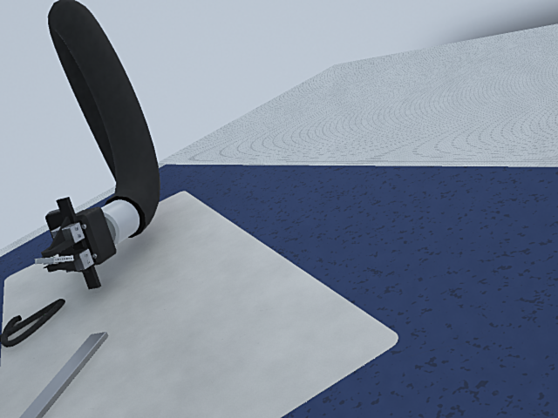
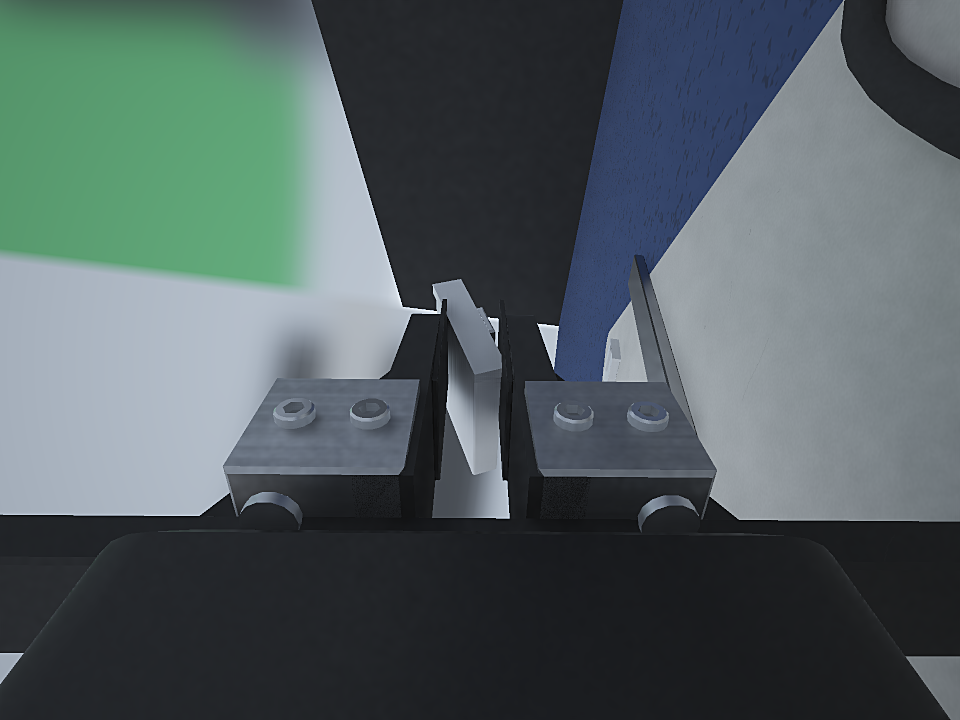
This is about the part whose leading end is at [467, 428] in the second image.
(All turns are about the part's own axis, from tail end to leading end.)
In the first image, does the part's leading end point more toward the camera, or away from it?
toward

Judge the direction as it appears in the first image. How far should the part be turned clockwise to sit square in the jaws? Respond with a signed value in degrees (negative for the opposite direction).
-19

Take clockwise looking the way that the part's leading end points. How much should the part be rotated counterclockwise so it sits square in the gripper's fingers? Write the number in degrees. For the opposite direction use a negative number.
-19

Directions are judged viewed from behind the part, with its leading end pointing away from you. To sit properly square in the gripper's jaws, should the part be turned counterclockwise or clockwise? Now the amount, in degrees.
19° clockwise
